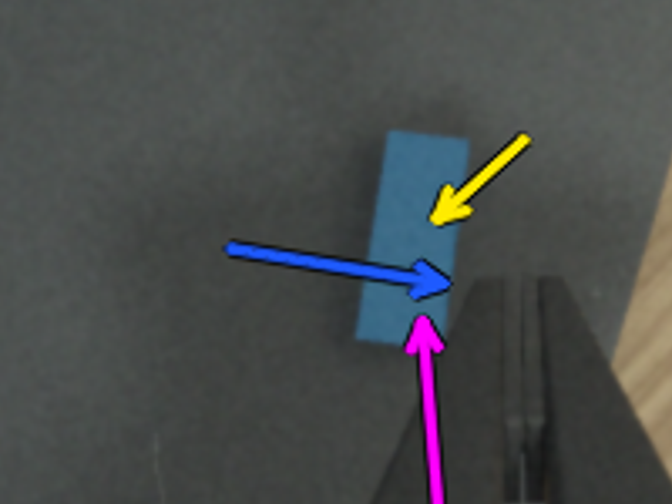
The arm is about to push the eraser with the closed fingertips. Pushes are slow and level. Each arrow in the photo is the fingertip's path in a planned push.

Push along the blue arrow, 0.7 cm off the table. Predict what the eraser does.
It slides, and turns counterclockwise by about 50° (seen from above).
